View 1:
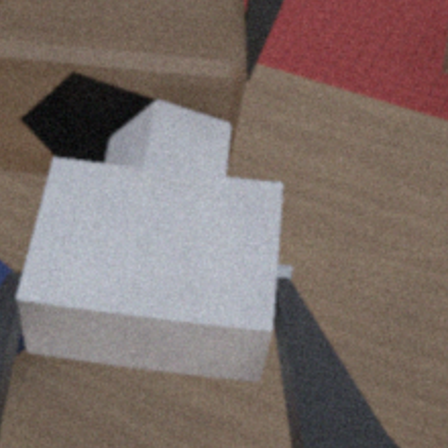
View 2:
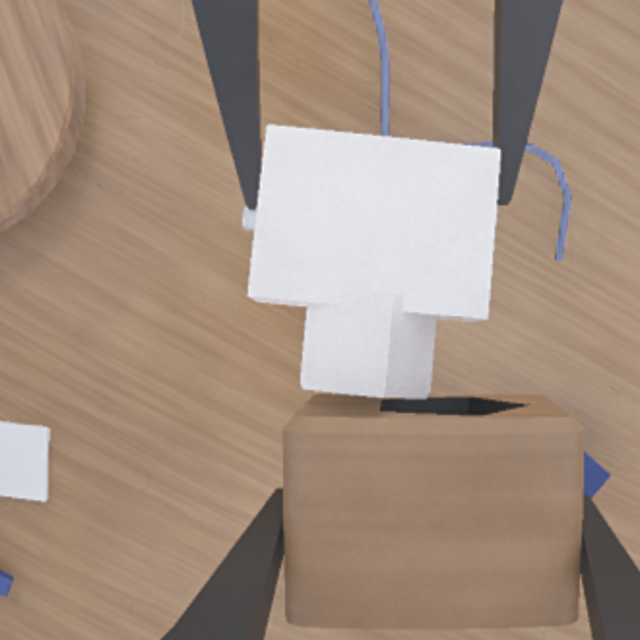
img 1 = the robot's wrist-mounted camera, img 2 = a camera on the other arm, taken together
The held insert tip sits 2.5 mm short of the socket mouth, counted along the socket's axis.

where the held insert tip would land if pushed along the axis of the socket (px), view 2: [358, 405]
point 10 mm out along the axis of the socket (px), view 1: [90, 161]
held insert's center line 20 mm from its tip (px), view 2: [368, 290]
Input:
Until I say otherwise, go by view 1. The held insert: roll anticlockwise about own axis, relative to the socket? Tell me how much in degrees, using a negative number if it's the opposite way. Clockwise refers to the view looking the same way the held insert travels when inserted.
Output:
4
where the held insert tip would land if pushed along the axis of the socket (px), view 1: [176, 133]
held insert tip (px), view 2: [358, 392]
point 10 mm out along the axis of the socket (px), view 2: [448, 354]
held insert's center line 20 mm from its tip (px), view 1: [163, 218]
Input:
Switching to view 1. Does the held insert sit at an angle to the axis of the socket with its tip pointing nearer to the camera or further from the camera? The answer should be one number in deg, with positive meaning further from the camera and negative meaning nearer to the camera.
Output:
-4
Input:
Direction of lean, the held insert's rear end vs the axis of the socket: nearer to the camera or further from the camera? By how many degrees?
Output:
4° further
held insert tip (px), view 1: [176, 141]
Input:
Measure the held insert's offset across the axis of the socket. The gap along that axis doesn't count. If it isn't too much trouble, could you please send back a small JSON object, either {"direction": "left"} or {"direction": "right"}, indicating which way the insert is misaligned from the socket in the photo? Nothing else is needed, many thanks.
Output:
{"direction": "right"}
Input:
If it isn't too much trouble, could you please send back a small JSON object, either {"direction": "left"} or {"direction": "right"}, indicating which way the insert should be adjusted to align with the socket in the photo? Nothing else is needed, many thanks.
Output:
{"direction": "left"}
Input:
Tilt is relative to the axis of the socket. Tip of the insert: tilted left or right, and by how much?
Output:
Right by 5°
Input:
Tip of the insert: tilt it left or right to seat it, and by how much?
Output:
Left by 5°
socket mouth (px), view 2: [448, 405]
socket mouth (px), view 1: [94, 126]
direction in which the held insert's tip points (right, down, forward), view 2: [-0.09, 0.98, -0.15]
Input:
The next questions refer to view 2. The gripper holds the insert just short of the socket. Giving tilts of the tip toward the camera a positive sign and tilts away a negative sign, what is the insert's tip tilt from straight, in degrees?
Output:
+4°
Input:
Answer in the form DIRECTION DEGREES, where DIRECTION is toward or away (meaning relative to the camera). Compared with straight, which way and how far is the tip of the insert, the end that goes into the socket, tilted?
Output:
toward 4
